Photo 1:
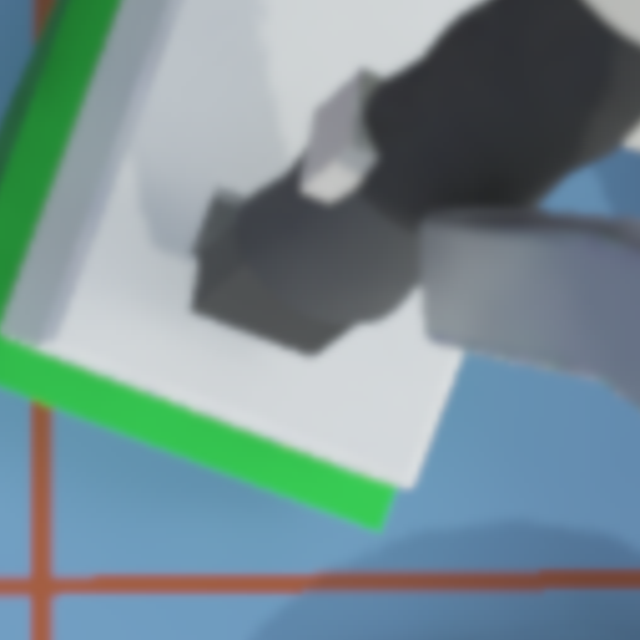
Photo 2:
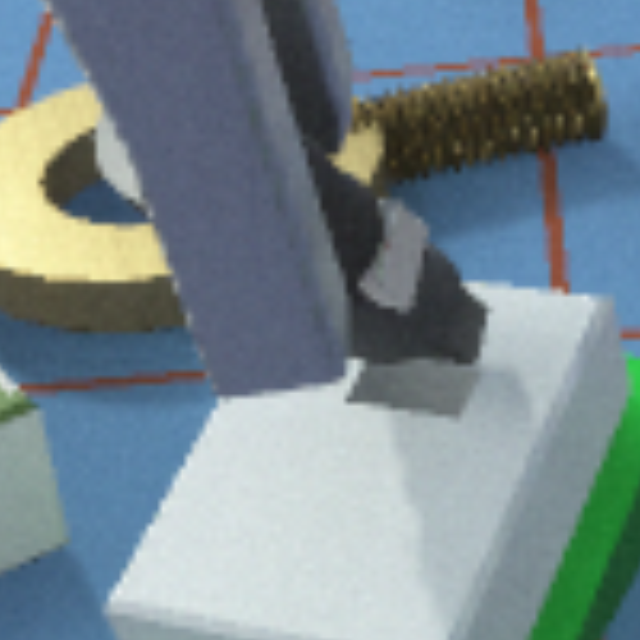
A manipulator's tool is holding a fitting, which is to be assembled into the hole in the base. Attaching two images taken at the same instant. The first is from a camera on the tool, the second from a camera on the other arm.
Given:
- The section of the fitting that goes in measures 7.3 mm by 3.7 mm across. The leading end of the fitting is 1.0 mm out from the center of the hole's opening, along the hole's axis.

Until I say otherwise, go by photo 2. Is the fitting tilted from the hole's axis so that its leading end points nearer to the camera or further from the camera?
Further

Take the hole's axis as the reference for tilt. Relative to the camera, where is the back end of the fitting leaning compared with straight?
Toward the camera

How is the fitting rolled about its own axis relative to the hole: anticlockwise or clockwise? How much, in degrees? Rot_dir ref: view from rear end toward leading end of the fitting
0°

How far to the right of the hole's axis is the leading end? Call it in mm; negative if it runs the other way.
1.9

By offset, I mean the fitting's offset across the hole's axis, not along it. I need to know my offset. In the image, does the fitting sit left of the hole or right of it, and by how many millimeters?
Right of it, 1.9 mm

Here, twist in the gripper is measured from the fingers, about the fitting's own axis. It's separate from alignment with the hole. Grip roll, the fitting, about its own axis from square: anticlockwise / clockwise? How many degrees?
Clockwise, 25°

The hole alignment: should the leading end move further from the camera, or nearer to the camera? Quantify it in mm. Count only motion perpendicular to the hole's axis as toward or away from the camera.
Nearer, 3.1 mm

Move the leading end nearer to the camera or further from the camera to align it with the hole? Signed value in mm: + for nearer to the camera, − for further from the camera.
3.1
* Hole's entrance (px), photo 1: (268, 244)
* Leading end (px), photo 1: (253, 308)
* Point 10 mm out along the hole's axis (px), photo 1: (338, 254)
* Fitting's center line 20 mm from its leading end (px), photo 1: (452, 148)
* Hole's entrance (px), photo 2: (413, 385)
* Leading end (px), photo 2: (430, 331)
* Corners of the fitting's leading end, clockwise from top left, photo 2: (383, 295), (491, 309), (478, 367), (370, 352)
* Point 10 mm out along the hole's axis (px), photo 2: (379, 269)
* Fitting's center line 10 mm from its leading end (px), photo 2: (371, 286)
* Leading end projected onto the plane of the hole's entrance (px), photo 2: (433, 342)
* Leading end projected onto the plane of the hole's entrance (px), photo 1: (246, 306)
